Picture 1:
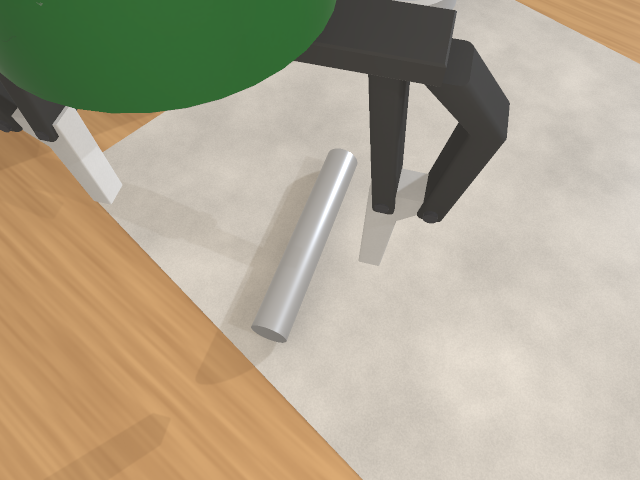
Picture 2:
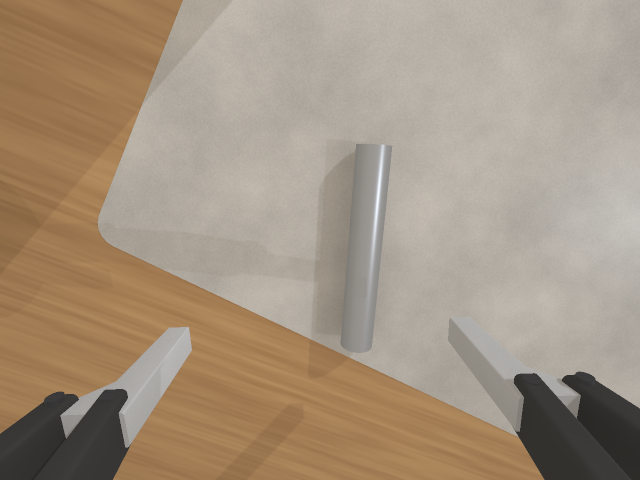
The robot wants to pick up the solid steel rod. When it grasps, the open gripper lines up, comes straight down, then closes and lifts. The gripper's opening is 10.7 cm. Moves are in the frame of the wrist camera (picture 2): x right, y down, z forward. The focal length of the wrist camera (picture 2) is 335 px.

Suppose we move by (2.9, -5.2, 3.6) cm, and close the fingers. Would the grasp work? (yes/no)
yes

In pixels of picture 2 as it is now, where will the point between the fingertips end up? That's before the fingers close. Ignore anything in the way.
(375, 215)

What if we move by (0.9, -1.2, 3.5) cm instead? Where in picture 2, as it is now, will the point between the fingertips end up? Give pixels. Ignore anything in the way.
(337, 291)

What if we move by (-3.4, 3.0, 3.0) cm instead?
(252, 377)

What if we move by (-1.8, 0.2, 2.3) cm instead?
(283, 325)

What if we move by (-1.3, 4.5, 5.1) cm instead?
(297, 387)

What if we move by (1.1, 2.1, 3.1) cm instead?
(341, 357)

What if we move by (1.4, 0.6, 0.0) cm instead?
(354, 348)
